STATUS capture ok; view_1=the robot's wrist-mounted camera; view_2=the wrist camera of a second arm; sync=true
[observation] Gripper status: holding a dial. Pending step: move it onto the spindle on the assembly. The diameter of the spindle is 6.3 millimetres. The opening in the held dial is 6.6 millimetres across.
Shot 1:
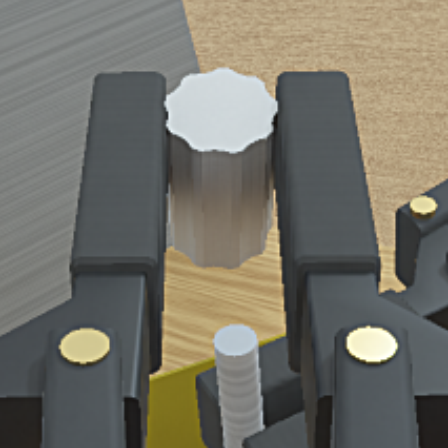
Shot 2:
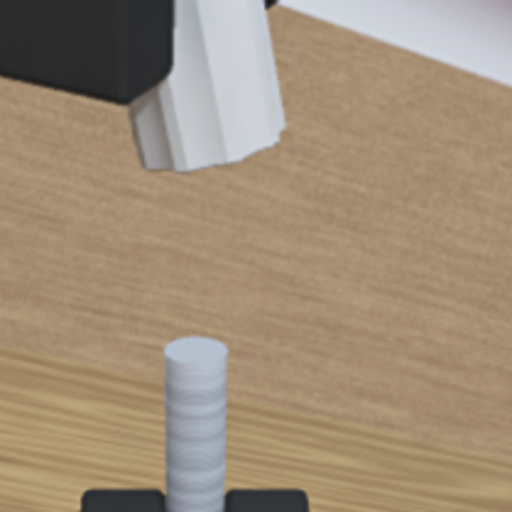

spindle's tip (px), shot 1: (235, 340)
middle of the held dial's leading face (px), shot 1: (219, 229)
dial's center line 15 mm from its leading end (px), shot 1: (220, 157)
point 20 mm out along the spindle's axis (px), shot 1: (226, 236)
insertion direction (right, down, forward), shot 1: [0.08, 0.78, 0.62]
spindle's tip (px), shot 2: (195, 350)
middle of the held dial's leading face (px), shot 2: (211, 147)
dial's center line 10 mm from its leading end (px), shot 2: (189, 37)
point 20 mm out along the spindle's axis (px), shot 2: (197, 152)
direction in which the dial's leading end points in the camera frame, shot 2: [0.21, 0.83, 0.52]
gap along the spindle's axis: 20.4 mm
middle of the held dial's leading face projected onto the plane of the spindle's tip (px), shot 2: (208, 349)
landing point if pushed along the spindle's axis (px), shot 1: (229, 335)
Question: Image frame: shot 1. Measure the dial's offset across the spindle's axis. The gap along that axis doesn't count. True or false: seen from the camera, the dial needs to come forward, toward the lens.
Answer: True
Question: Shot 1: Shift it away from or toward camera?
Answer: Toward
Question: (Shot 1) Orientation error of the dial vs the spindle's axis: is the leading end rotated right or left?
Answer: left
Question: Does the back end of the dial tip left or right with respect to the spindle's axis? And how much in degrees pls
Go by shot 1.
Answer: right, 3 degrees
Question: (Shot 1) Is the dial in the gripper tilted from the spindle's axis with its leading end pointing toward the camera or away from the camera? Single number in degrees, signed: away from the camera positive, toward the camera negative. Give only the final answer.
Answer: 12
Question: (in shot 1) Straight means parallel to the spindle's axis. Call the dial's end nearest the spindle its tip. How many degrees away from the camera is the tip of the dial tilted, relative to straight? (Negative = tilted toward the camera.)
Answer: 12°
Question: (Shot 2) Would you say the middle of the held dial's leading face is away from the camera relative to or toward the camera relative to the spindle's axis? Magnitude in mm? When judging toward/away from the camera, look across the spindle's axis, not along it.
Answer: away, 0.2 mm
